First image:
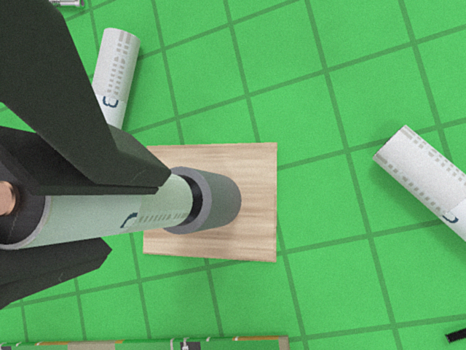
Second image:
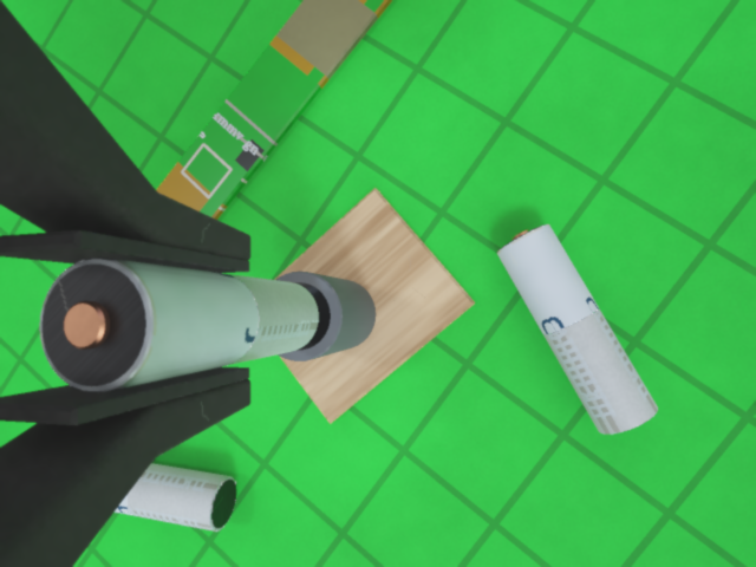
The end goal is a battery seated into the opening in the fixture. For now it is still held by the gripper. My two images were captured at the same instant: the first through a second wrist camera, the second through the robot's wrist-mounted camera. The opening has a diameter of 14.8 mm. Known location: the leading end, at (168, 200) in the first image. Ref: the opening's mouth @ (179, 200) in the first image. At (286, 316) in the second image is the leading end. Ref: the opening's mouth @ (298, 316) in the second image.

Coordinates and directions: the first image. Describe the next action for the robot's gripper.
It's lined up and straight, so push it straight in.
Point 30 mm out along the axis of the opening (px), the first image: (118, 199)
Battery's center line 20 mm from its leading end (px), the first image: (127, 199)
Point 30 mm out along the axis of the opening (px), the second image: (225, 319)
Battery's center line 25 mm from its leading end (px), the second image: (220, 319)
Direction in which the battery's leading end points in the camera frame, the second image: [0.22, 0.05, 0.97]
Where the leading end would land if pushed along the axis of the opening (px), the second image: (298, 316)
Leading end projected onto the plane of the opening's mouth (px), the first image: (179, 200)
